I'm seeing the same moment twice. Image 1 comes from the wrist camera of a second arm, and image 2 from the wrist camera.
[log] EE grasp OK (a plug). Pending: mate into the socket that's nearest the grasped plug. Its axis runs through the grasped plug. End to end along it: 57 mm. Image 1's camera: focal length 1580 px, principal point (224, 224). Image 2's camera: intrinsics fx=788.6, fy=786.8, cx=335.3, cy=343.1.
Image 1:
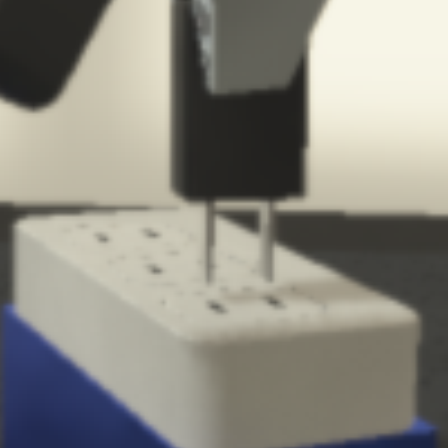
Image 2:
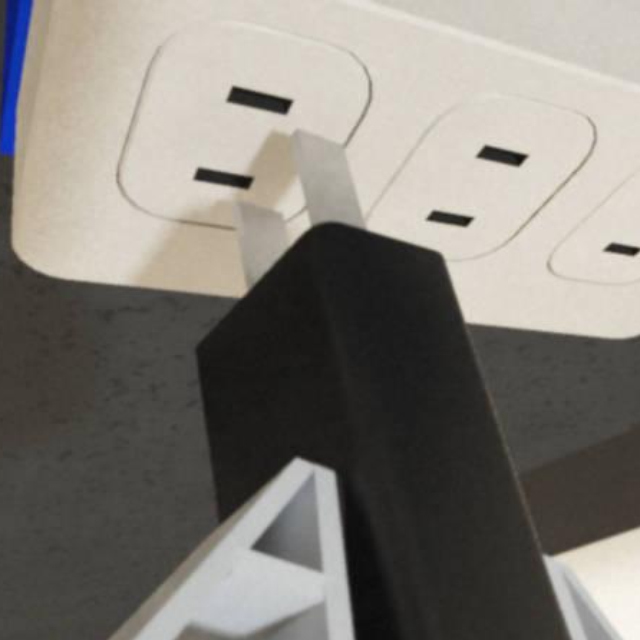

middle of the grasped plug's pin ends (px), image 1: (236, 280)
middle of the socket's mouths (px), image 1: (245, 304)

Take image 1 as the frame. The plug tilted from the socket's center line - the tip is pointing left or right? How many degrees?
right, 1°
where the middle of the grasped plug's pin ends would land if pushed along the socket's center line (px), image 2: (281, 150)
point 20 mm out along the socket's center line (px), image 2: (262, 283)

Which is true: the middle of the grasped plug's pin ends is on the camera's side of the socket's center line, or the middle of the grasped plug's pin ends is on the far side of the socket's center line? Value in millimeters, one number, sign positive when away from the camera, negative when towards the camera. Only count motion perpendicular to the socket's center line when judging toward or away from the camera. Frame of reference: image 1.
5

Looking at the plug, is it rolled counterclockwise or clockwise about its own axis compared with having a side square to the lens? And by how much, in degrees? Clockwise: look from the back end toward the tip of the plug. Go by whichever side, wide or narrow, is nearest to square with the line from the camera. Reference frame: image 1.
Can't tell exactly from this view: somewhere between 1° clockwise and 30° counterclockwise. I'd look again from closer, or from another side.
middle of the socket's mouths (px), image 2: (241, 141)
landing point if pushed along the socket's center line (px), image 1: (235, 298)

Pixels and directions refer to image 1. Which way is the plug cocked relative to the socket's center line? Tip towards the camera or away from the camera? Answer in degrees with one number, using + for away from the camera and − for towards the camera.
-2

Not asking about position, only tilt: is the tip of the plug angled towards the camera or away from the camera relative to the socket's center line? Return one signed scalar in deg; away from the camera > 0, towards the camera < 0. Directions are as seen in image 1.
-2
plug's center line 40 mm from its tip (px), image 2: (359, 503)
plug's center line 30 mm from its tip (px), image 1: (238, 136)
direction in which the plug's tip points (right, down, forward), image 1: [-0.01, 0.98, 0.18]

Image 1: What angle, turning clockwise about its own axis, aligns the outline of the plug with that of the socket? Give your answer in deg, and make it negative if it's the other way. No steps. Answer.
-11

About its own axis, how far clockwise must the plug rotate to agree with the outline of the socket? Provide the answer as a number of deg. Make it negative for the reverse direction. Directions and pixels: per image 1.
-11
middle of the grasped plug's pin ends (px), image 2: (285, 174)
